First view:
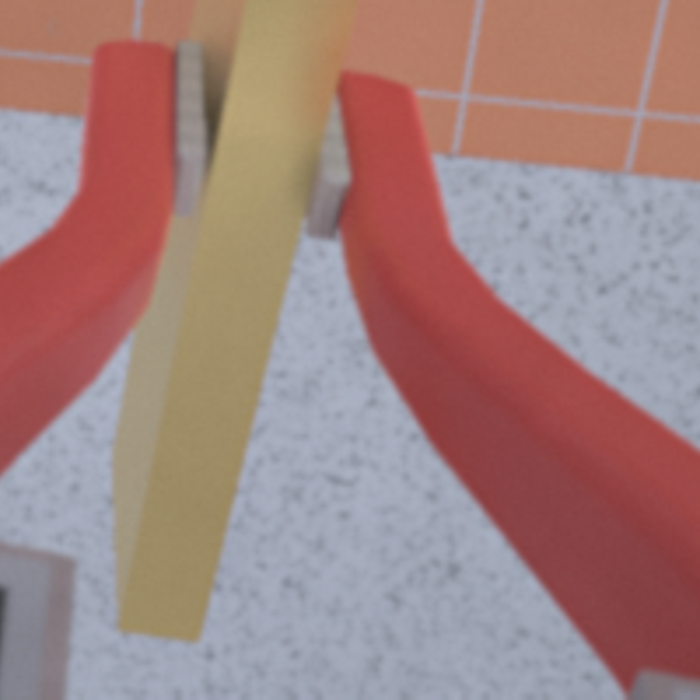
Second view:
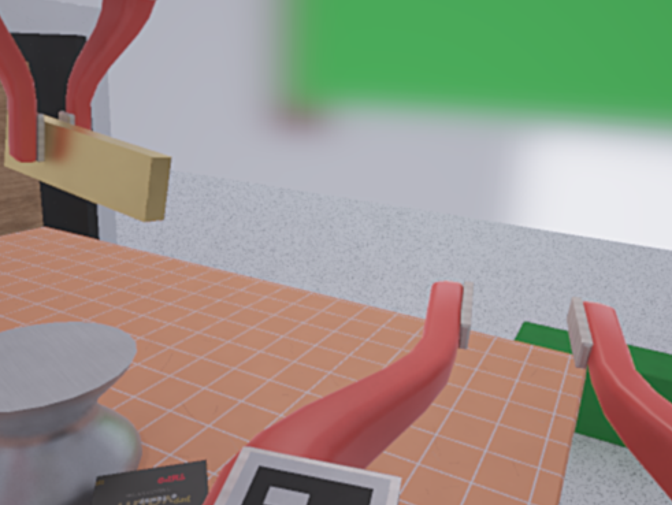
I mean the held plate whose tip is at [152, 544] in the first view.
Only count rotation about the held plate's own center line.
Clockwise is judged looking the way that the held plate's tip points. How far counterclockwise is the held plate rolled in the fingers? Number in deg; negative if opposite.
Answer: +4
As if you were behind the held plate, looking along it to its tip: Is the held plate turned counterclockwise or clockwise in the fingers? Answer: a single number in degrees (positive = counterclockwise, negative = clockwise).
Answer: +4
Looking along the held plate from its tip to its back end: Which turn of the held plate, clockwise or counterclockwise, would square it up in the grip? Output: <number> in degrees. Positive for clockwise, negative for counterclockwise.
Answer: -4
